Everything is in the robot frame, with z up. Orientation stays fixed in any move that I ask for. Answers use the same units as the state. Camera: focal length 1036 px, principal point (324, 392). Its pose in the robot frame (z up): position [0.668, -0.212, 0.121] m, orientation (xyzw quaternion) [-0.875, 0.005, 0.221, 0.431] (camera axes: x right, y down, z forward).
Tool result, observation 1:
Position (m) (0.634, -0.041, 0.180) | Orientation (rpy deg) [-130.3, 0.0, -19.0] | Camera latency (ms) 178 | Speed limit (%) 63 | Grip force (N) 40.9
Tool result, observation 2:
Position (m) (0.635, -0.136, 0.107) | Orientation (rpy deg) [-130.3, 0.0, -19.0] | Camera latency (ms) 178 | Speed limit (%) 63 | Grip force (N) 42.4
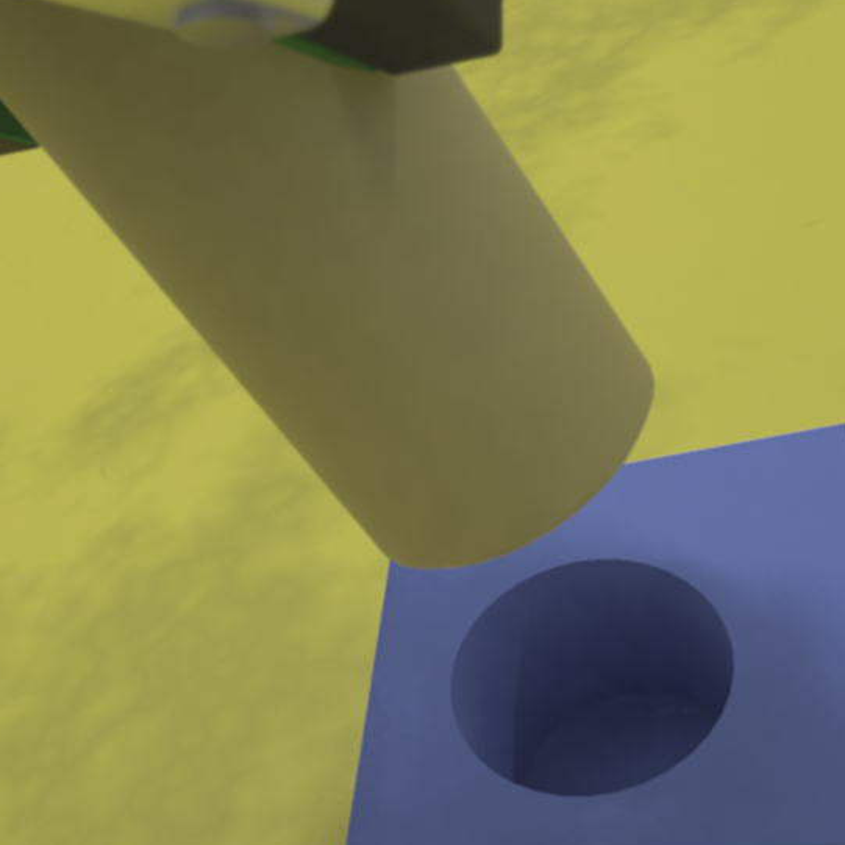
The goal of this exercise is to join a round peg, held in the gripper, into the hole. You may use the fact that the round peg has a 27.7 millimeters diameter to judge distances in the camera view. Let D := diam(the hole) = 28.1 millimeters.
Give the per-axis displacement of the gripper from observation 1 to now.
(0.001, -0.095, -0.073)
